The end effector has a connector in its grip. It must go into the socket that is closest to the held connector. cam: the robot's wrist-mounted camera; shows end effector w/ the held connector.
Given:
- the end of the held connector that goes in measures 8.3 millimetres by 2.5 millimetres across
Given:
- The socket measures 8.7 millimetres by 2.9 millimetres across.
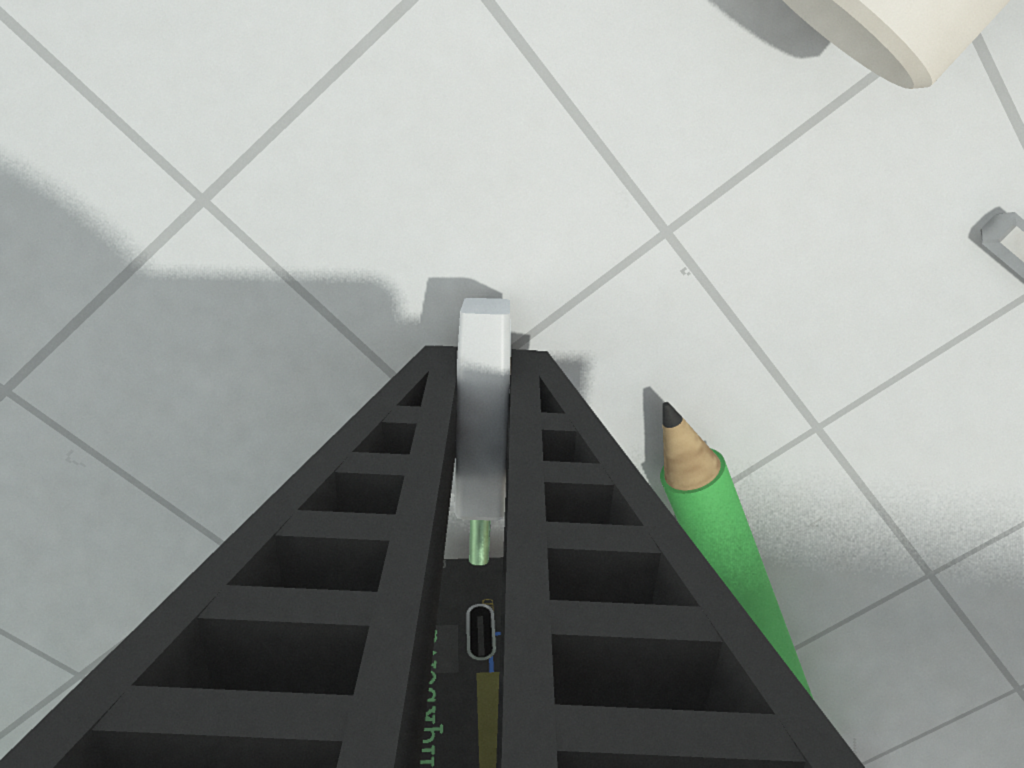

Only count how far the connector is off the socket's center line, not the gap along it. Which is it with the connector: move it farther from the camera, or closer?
Move it closer to the camera, 5.5 mm.

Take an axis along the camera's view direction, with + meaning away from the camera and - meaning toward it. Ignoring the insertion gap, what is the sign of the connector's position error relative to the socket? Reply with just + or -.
+

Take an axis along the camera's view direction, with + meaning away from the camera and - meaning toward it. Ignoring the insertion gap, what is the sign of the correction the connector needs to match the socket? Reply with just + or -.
-

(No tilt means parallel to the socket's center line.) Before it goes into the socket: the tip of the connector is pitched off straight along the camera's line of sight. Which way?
Toward the lens

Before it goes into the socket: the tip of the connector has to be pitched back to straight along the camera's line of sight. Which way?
Away from the lens

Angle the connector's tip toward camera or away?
away

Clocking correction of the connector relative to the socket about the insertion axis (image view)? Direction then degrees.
CCW 4.0 deg

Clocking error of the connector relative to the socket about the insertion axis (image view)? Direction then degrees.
CW 4.0 deg

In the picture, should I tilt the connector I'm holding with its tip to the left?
No
